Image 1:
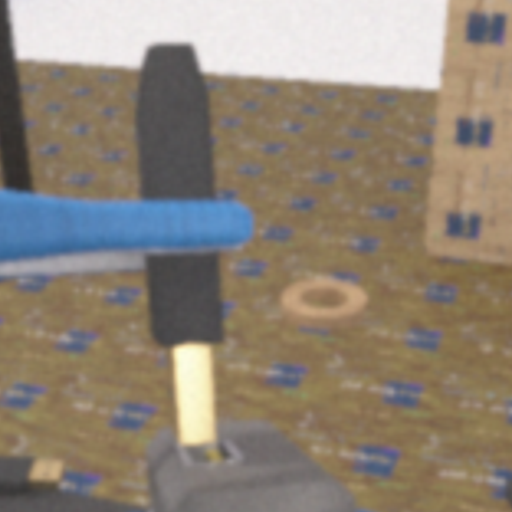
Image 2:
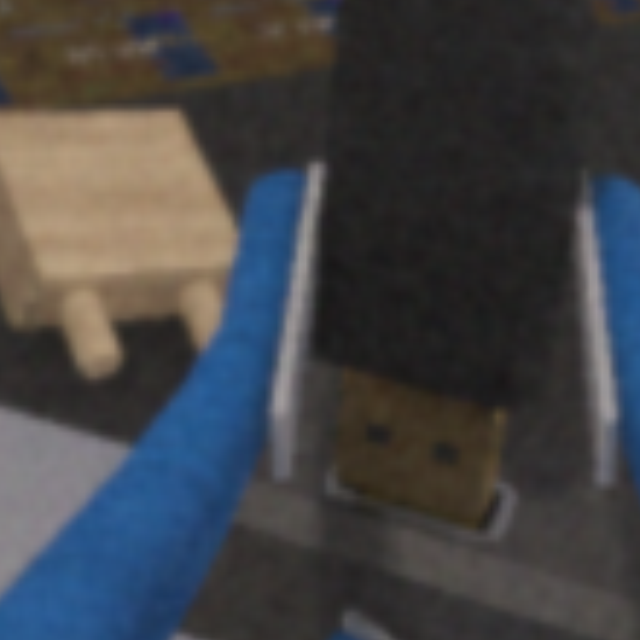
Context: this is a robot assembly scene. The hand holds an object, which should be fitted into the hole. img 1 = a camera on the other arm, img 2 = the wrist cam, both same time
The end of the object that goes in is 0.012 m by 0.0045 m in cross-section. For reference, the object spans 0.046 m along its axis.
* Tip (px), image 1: (192, 436)
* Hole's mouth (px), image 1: (208, 451)
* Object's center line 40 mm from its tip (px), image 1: (170, 107)
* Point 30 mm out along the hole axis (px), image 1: (192, 209)
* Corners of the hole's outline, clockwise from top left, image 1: (183, 444), (221, 440), (235, 459), (193, 463)
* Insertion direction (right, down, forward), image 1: [0.06, 0.99, 0.15]
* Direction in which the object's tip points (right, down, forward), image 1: [0.06, 0.99, 0.14]
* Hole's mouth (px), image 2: (420, 490)
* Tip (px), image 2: (414, 483)
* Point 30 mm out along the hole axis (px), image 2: (465, 167)
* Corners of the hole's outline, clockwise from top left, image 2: (357, 447), (505, 493), (487, 535), (334, 487)
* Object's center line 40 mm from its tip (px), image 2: (471, 25)
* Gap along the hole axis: 2 mm
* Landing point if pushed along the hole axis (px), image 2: (411, 504)
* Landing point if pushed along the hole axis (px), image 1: (193, 452)
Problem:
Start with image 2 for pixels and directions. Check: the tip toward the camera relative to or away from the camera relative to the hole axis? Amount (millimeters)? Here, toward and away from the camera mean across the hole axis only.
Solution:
Toward, 2 mm
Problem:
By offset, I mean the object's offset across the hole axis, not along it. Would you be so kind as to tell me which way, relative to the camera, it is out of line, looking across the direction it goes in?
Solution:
Toward the camera
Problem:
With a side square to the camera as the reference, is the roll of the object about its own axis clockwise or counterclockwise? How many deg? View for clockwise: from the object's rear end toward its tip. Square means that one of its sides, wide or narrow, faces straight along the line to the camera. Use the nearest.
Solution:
Clockwise, 13°
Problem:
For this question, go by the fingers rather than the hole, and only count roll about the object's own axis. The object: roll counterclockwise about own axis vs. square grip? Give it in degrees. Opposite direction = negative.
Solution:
-16
